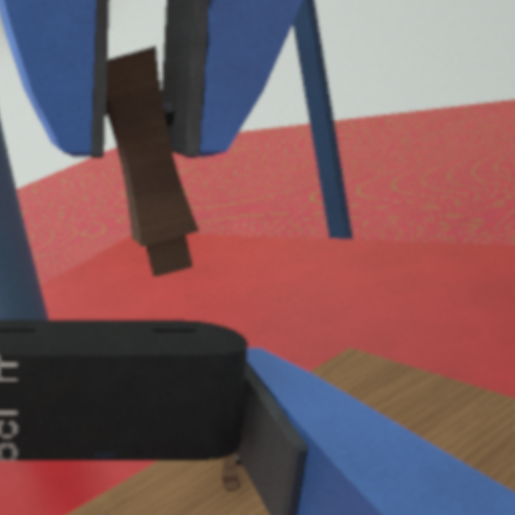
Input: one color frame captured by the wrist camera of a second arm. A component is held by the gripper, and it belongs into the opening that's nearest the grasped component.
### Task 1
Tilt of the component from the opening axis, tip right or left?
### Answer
Right
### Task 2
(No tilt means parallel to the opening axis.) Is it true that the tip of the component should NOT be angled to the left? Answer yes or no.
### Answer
no
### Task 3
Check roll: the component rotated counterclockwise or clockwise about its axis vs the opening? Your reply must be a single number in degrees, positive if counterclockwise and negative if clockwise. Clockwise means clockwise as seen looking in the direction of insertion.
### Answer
0
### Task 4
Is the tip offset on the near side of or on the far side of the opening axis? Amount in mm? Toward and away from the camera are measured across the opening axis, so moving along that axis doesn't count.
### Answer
Far side, 1 mm
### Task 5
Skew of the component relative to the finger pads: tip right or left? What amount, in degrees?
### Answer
Right, 15°
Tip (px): (173, 271)
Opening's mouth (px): (174, 330)
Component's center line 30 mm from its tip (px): (126, 77)
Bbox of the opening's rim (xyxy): [151, 328, 196, 332]
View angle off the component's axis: 74°
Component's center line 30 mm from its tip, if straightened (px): (182, 69)
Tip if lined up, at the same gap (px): (176, 273)
